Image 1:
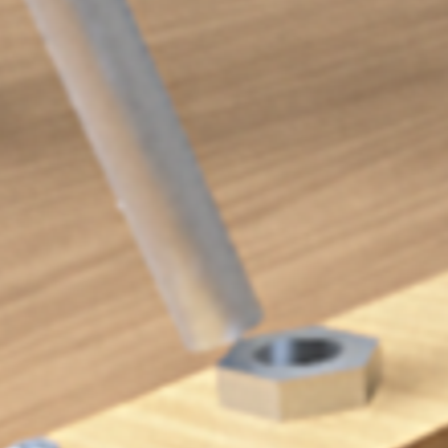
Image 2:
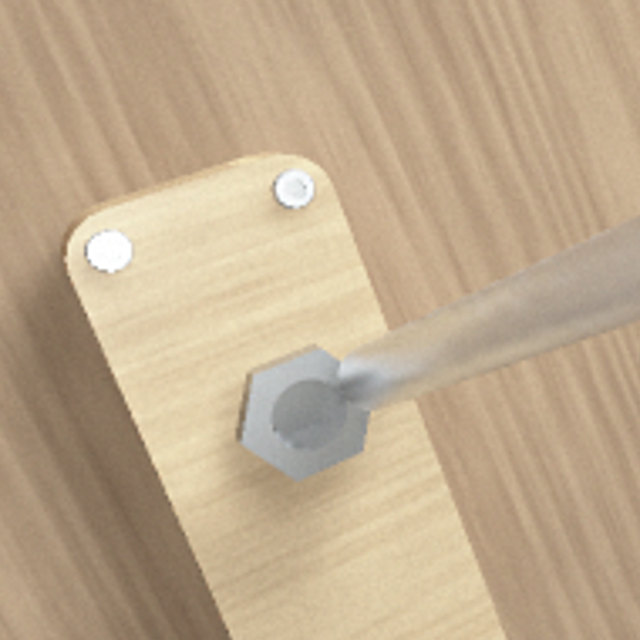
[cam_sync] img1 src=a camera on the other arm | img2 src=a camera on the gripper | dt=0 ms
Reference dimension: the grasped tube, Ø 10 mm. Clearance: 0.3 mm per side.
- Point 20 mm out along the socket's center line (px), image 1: [283, 179]
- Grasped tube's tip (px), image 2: [372, 377]
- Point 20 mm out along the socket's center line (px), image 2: [341, 442]
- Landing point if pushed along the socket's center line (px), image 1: [226, 343]
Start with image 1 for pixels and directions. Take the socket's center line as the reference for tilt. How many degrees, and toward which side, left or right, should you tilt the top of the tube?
18 degrees, right
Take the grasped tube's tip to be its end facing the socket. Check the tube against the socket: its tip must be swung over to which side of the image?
Left
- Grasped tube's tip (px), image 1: [225, 329]
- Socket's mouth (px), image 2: [309, 414]
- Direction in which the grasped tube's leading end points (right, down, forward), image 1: [0.39, 0.84, 0.36]
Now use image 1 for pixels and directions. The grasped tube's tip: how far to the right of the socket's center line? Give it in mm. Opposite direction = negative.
-8.1
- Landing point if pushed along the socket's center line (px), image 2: [369, 375]
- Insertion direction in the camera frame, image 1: [0.10, 0.92, 0.37]
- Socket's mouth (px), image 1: [298, 352]
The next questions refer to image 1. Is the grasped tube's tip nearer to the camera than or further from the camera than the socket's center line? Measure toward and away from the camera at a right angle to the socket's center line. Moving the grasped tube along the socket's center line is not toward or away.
Further
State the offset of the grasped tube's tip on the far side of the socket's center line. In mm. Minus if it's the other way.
5.7
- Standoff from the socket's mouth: 1.7 mm
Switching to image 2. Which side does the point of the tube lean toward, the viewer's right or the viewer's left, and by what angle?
The viewer's left, 7°
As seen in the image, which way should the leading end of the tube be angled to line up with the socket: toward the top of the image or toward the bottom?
top
